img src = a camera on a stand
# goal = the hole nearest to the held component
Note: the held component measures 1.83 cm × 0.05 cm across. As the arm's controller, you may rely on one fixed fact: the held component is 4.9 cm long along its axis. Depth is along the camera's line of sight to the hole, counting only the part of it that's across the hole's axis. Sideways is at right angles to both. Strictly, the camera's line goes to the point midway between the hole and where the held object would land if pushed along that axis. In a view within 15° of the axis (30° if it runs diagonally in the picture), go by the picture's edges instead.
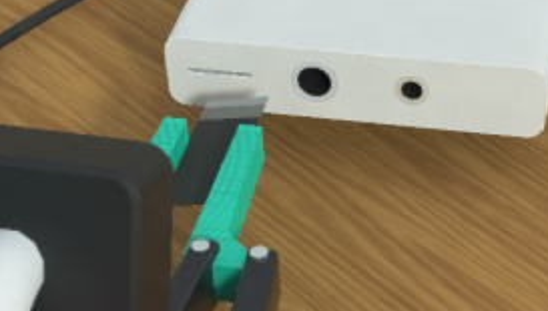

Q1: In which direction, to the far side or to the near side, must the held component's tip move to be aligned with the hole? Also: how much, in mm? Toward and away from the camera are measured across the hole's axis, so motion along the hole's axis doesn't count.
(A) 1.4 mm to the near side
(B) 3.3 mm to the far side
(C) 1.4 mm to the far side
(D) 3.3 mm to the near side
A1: B

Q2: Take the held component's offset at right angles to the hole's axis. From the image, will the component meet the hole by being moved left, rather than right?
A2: Yes

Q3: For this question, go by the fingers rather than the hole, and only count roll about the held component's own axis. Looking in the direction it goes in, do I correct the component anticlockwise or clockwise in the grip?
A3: clockwise

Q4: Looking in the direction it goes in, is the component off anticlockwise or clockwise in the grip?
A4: anticlockwise

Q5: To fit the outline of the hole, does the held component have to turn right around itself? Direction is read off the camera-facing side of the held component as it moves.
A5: Yes

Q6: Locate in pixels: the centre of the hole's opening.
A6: (219, 73)

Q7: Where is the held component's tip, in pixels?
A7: (238, 98)

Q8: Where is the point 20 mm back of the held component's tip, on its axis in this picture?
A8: (219, 139)

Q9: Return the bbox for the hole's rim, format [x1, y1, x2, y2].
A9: [187, 68, 251, 77]

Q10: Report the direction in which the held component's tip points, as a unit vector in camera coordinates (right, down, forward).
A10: [0.23, -0.68, 0.69]

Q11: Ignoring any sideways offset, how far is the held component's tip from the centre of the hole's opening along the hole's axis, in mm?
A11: 11.4 mm

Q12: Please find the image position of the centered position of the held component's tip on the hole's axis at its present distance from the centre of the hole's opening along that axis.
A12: (209, 95)

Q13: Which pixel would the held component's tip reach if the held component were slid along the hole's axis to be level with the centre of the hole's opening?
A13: (248, 76)
